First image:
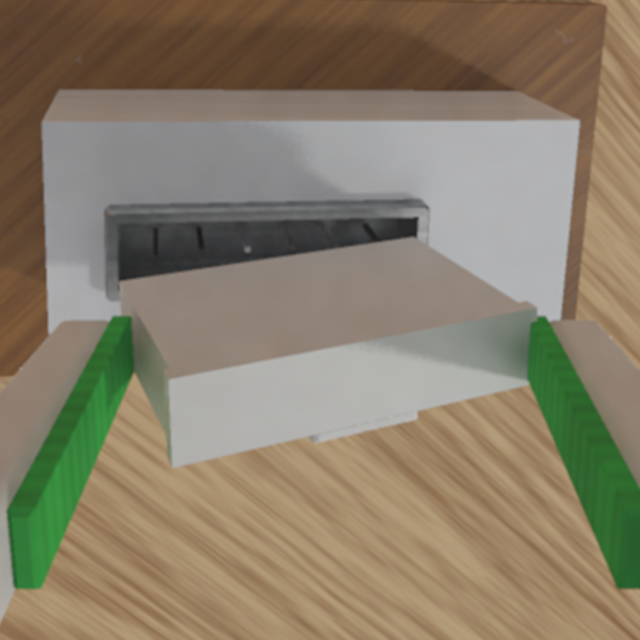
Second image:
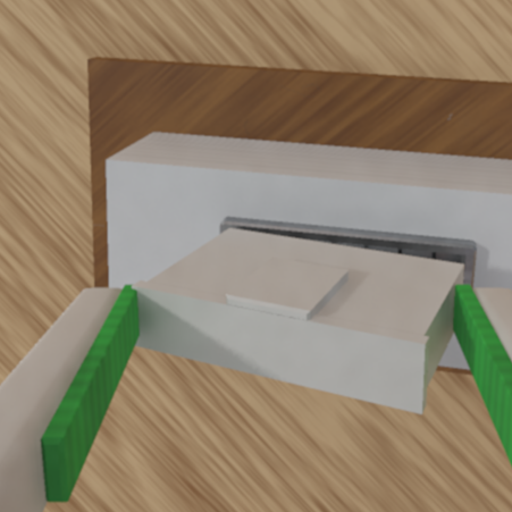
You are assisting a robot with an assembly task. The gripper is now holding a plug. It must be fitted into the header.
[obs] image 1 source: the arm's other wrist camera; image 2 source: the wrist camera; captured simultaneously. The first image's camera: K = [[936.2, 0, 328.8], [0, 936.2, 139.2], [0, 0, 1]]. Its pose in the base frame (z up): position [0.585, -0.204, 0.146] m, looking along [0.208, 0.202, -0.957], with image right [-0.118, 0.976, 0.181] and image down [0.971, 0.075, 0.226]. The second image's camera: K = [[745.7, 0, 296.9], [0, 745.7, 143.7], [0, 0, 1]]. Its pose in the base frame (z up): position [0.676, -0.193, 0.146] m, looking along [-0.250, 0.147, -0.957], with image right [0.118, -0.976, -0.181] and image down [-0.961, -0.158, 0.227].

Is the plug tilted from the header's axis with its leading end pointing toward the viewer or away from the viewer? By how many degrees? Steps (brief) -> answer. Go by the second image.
Leading end at [339, 269]
20 mm back along its center line: [287, 323]
If it were straight, that would be at [320, 328]
The difference has a component of 8.4 px away from the viewer
At about 6.75 px/mm, that's 8.4 / 6.75 = 1.2 mm
Its back end leans asin(1.2 / 20) = 3° that way, so its leading end points toward the viewer
So: 3° toward
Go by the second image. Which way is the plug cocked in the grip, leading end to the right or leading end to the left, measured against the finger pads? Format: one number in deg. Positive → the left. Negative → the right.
-24
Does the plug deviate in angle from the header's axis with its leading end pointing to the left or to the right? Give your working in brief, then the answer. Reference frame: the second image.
Leading end at [339, 269]
20 mm back along its center line: [287, 323]
If it were straight, that would be at [320, 328]
The difference has a component of 33.0 px to the left
At about 7.52 px/mm, that's 33.0 / 7.52 = 4.4 mm
Its back end leans asin(4.4 / 20) = 13° that way, so its leading end points to the right
So: right
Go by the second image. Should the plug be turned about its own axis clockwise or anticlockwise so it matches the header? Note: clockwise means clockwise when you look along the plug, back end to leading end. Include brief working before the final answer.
Across its leading end, its midline runs from [231, 251] to [463, 290]
Matched to the header, that would run from [230, 247] to [462, 294]
So it's rolled about 2° anticlockwise
So: clockwise
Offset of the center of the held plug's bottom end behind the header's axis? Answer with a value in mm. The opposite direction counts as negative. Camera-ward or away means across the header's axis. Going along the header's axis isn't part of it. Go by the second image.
-2.4
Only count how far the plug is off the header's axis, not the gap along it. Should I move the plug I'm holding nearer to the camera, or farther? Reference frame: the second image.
I should move it farther.
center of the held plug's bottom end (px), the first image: [276, 288]
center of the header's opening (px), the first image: [271, 253]
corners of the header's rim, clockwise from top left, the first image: [117, 223], [418, 216], [415, 280], [118, 290]
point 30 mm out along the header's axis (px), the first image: [308, 354]
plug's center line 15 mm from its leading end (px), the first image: [323, 336]
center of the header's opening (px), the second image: [342, 268]
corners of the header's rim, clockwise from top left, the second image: [228, 231], [466, 255], [461, 307], [227, 281]
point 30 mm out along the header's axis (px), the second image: [314, 358]
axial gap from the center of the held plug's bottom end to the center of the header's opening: 6.3 mm
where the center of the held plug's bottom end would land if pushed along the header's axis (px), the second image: [344, 254]
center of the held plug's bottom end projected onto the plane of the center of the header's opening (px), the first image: [270, 270]
